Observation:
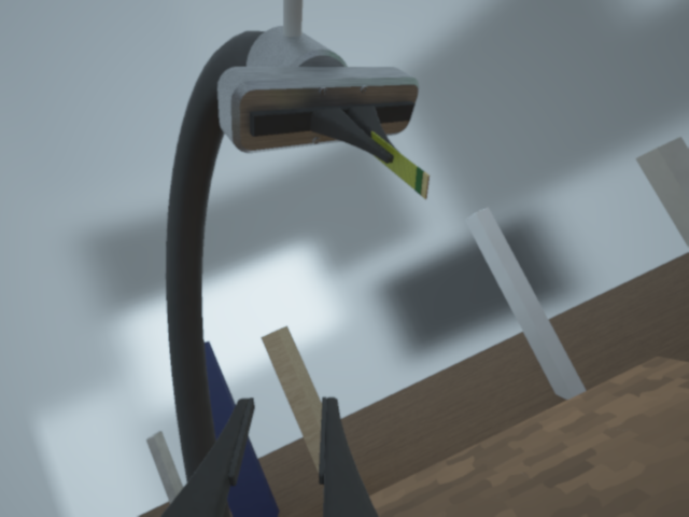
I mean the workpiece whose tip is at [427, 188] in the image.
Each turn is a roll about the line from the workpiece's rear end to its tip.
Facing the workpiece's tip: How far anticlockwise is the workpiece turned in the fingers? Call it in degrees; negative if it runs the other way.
19
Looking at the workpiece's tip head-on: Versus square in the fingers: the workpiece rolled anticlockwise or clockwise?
Anticlockwise
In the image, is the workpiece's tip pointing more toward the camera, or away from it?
Toward
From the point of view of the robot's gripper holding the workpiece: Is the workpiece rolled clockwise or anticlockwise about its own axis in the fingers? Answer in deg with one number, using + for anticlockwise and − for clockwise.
-19
